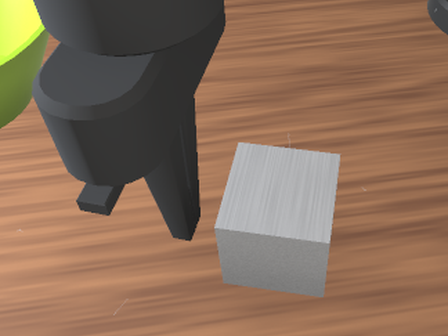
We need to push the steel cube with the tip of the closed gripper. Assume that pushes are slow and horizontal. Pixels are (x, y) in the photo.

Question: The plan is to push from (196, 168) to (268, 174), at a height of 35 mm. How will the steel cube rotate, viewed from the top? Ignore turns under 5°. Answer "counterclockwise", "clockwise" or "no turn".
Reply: clockwise
